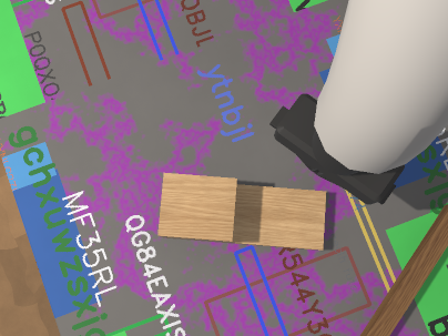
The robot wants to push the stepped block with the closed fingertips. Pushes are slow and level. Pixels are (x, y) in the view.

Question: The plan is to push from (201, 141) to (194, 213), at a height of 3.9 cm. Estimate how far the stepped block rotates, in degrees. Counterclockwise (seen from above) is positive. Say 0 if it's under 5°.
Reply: 25
